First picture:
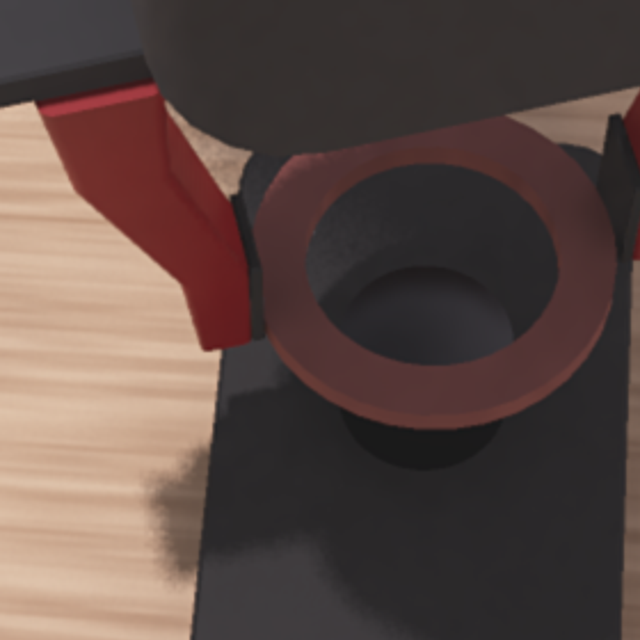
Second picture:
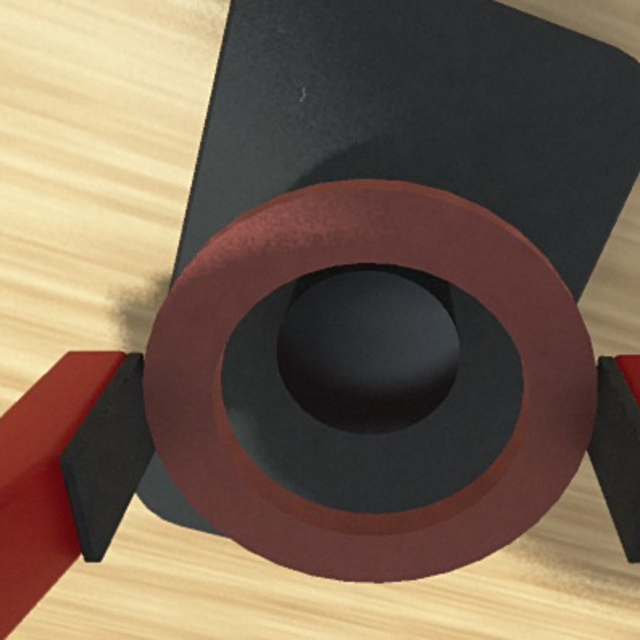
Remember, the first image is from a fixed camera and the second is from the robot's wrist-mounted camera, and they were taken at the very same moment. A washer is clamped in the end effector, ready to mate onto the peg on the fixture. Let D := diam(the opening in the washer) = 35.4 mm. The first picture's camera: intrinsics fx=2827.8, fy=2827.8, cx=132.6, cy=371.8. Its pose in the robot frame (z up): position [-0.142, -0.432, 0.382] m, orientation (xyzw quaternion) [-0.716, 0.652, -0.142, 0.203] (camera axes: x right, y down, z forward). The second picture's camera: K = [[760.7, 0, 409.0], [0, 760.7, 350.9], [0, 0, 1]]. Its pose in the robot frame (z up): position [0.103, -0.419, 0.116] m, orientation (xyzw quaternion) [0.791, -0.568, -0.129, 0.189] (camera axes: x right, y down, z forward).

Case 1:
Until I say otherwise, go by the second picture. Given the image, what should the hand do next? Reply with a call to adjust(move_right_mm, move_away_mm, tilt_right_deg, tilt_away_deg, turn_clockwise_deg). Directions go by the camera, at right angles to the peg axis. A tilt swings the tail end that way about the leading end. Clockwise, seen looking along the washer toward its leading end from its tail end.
adjust(-0.9, 2.9, 0, 0, 0)
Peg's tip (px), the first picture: (425, 340)
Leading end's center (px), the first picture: (431, 269)
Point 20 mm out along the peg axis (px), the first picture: (429, 270)
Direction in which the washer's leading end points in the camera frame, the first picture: [0.06, 0.48, 0.88]
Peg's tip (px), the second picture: (368, 357)
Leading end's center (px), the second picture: (372, 393)
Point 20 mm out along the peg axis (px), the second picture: (361, 437)
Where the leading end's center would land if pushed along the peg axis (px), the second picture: (376, 338)
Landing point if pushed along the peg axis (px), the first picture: (428, 322)
